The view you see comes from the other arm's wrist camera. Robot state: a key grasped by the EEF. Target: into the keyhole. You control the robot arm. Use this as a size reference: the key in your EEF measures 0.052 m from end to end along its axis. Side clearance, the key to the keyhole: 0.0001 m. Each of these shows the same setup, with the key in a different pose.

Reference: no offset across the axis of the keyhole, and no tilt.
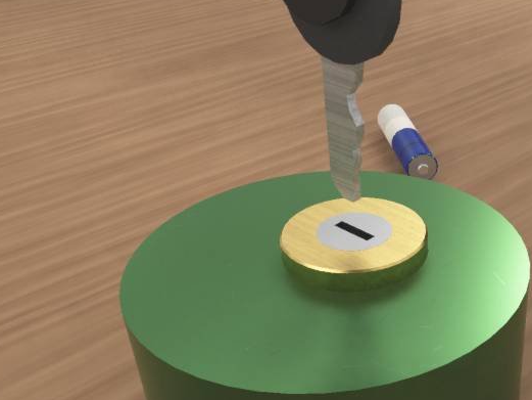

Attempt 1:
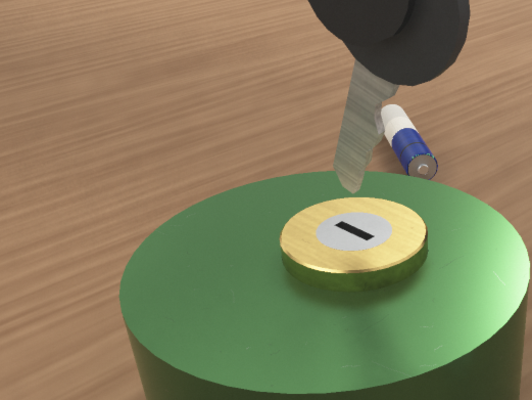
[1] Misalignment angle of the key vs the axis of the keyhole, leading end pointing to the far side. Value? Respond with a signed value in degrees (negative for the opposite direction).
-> 15
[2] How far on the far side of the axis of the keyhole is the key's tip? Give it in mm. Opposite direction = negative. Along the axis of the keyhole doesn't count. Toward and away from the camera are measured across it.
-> 2.2
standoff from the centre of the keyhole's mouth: 8.2 mm
